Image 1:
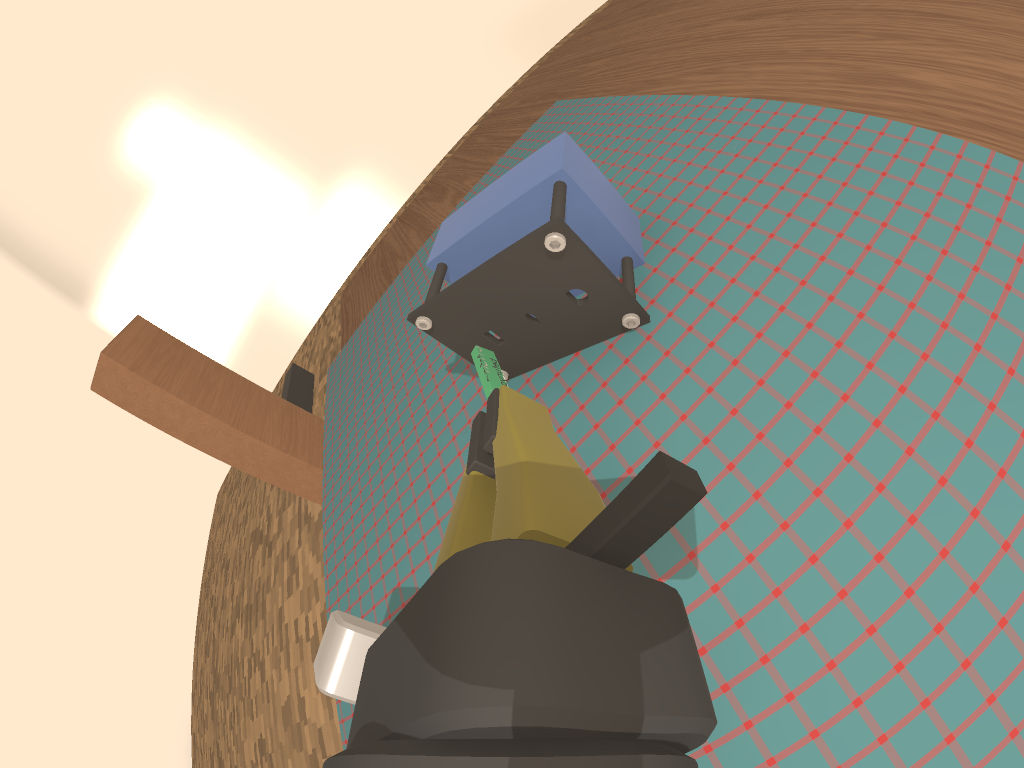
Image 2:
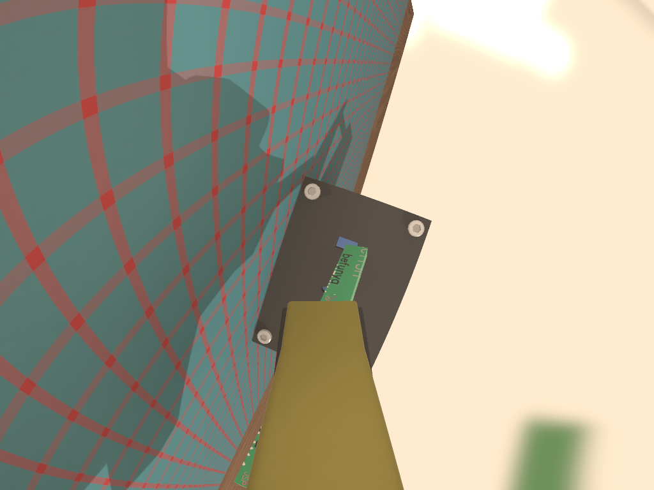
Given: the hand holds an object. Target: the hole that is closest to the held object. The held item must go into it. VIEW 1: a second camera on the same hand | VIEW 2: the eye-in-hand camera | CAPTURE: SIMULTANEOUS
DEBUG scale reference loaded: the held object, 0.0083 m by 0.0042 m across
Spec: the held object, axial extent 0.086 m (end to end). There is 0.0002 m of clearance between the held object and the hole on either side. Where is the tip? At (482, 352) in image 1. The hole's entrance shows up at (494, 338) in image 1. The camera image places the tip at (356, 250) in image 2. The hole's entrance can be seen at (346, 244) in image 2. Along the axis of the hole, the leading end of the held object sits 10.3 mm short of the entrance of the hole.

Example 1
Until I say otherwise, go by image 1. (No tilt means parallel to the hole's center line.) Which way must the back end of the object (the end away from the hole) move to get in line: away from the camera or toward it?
Away from the camera
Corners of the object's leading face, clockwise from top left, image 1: (475, 345), (493, 351), (488, 359), (470, 353)
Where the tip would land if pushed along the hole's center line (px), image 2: (356, 248)
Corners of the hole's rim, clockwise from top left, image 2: (338, 236), (358, 243), (354, 253), (335, 246)
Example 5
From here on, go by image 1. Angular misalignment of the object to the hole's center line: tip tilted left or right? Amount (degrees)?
Left, 18°
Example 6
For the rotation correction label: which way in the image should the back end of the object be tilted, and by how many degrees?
Left, 18°
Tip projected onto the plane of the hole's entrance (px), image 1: (486, 332)
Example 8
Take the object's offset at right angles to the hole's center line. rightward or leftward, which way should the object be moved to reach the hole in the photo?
rightward
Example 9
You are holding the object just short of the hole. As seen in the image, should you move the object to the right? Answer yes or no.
Yes
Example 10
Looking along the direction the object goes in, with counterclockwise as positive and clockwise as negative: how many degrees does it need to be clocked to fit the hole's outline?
-13°
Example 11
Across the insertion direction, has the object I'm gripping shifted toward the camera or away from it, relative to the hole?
It has shifted toward the camera.
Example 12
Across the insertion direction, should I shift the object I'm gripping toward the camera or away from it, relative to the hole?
I should shift it away from the camera.
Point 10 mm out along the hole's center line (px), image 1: (490, 357)
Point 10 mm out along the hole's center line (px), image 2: (345, 246)
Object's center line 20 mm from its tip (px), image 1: (493, 382)
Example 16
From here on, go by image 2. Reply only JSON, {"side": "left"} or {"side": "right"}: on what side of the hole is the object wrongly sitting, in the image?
{"side": "right"}
